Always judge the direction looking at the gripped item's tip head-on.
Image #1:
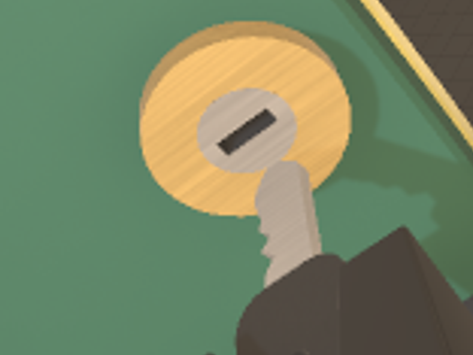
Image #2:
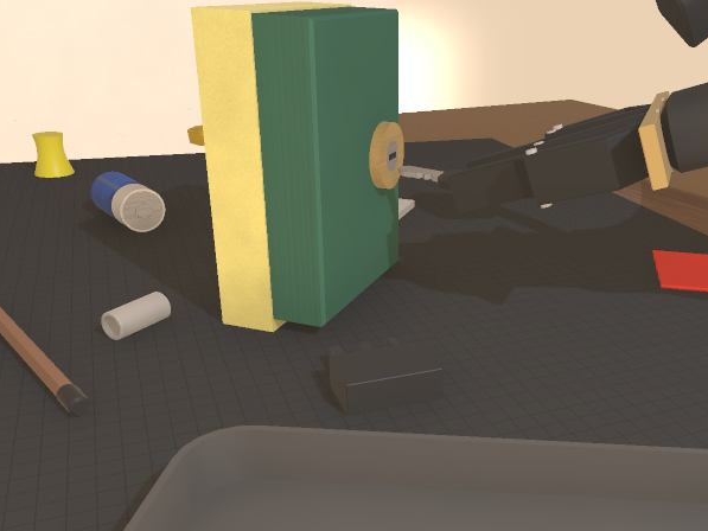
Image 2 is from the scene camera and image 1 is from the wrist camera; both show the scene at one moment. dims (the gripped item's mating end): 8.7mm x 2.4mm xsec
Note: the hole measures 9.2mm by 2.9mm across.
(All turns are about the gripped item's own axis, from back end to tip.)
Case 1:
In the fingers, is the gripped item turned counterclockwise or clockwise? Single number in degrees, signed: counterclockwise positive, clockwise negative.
-6

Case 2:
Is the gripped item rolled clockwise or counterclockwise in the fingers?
Clockwise
